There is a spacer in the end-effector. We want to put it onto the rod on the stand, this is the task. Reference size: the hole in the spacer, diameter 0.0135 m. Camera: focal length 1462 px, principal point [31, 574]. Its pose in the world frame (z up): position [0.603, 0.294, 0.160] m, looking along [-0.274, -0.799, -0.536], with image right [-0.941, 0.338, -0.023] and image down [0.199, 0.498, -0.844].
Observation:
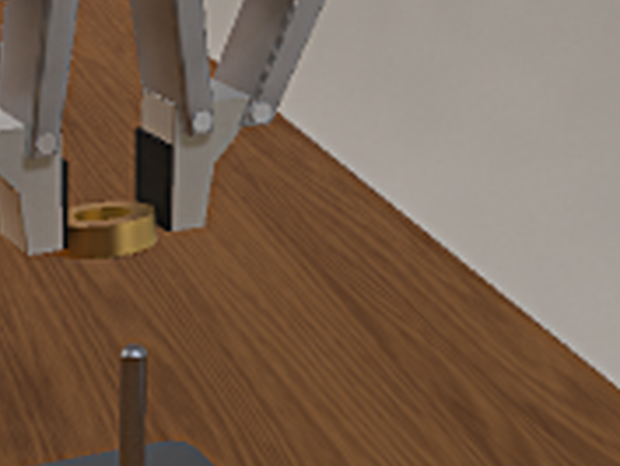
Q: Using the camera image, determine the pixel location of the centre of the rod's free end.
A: [133, 347]
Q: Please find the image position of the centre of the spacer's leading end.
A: [104, 246]
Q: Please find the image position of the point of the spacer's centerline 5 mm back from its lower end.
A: [102, 224]
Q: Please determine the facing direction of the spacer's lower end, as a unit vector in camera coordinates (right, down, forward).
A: [0.10, 0.89, 0.44]
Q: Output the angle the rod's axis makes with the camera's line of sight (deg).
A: 66
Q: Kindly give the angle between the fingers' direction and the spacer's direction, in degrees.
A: 8
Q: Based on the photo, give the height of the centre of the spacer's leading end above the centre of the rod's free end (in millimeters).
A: 19.2
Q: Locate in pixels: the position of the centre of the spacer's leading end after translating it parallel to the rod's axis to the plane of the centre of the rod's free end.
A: [104, 323]
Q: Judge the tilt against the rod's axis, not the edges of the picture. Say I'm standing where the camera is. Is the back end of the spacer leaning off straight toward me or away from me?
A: Away
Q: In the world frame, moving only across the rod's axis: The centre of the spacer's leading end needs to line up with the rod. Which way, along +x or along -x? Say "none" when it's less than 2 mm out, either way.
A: none
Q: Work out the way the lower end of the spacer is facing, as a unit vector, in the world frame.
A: [-0.04, 0.13, -0.99]
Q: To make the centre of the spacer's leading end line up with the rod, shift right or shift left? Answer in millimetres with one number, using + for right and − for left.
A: 7.0
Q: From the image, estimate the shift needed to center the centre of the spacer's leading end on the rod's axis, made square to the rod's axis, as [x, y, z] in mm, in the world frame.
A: [-1.0, 15.6, 0.0]
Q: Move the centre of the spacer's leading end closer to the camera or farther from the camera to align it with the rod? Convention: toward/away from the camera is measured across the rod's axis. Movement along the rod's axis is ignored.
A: closer
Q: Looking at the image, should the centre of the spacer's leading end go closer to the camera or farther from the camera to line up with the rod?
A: closer
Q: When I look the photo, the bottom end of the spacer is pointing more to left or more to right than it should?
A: right
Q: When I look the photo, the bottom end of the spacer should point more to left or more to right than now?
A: left
